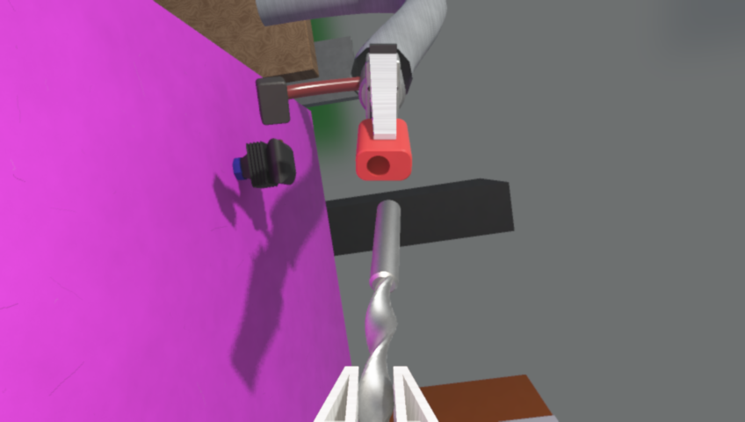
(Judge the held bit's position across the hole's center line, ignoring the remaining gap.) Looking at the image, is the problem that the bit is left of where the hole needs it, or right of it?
It's right of it.
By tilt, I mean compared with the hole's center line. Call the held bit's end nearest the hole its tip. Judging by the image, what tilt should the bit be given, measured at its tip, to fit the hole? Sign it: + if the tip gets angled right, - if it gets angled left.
-3.6°
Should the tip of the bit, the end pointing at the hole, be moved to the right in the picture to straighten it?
No
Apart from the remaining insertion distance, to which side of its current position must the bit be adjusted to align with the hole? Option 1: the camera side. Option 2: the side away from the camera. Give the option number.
2
